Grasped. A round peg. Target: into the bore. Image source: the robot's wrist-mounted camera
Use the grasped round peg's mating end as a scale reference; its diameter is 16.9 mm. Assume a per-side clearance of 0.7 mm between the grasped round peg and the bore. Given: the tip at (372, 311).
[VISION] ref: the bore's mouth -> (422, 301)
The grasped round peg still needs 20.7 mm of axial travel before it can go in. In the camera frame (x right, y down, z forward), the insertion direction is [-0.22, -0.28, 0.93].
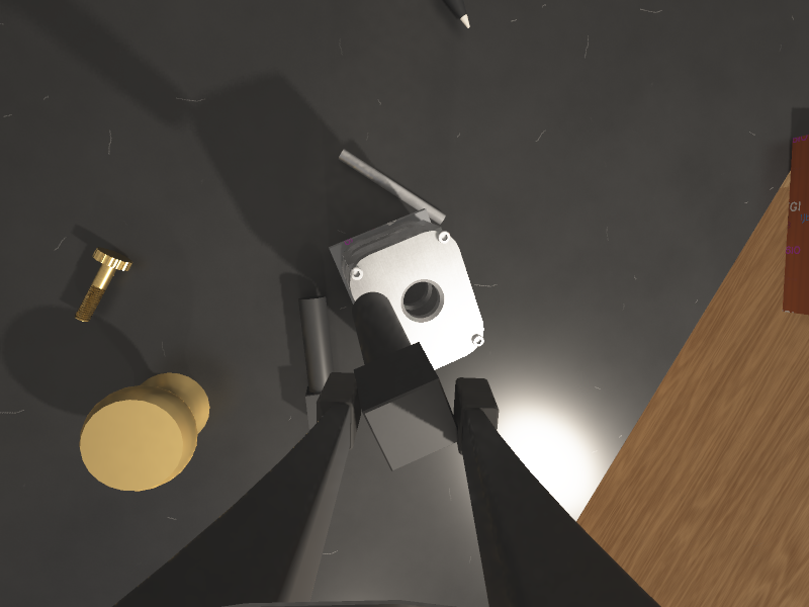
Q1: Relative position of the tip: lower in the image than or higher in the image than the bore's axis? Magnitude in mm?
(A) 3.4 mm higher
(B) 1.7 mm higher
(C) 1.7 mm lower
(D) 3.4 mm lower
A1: A
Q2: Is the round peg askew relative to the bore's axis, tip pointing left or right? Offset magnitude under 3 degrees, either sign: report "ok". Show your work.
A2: Tip at (372, 311)
50 mm back along its center line: (393, 368)
If it were straight, that would be at (396, 358)
The difference has a component of 3.7 px left
At about 3.13 px/mm, that's 3.7 / 3.13 = 1.2 mm
Its tail end leans asin(1.2 / 50) = 1° that way, so its tip points right
So: ok
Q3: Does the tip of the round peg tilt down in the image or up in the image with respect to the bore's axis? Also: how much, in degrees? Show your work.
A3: Tip at (372, 311)
50 mm back along its center line: (393, 368)
If it were straight, that would be at (396, 358)
The difference has a component of 10.0 px down in the image
At about 2.92 px/mm, that's 10.0 / 2.92 = 3.4 mm
Its tail end leans asin(3.4 / 50) = 4° that way, so its tip points up in the image
So: Up, 4 degrees
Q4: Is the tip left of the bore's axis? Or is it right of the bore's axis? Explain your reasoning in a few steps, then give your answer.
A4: Tip at (372, 311), bore at (422, 301)
Gap along the axis ≈ 20.7 mm
Pushed straight in, it lands at (365, 297)
Its miss has a component of 57.7 px left
Scale that way ≈ 2.09 px/mm
Offset = 57.7 / 2.09 = 27.6 mm
So: Left
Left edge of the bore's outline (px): (404, 302)
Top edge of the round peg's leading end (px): (371, 291)
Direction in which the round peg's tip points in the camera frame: [-0.20, -0.35, 0.92]
